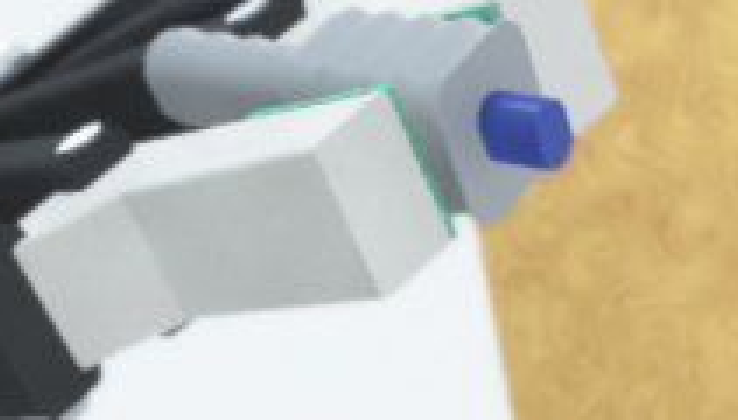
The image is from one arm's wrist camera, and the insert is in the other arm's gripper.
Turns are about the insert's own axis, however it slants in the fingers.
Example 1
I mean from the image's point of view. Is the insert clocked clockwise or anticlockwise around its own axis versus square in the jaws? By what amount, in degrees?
Anticlockwise, 9°
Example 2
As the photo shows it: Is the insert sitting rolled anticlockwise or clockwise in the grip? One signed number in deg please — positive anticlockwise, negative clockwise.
9
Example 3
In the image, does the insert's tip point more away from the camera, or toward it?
Toward
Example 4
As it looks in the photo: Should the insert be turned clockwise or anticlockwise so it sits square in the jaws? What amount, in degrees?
Clockwise, 9°
